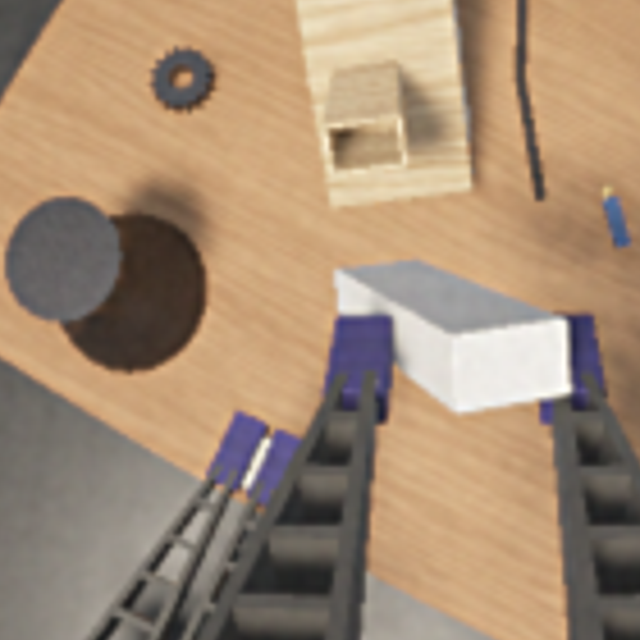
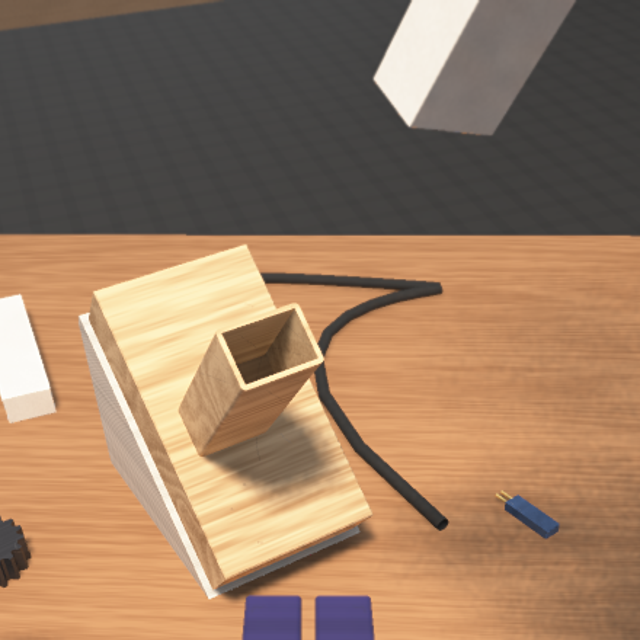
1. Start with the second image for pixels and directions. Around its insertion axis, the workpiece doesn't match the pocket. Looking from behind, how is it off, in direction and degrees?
Clockwise by 6°
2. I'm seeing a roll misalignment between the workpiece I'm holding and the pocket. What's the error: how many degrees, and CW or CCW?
6° CW
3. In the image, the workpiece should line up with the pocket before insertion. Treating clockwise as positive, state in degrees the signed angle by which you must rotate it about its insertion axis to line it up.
-6°
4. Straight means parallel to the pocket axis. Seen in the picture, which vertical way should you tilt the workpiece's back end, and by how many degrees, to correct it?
Down, 24°
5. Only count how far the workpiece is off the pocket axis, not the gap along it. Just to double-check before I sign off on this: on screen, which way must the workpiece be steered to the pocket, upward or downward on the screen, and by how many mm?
Downward, 3.5 mm
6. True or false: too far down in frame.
False
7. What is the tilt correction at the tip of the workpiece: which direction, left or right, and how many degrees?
Right, 9°
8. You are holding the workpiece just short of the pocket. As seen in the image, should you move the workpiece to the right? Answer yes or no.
No
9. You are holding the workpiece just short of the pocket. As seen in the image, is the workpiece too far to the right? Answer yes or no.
Yes
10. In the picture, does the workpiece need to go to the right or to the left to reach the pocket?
It needs to go to the left.
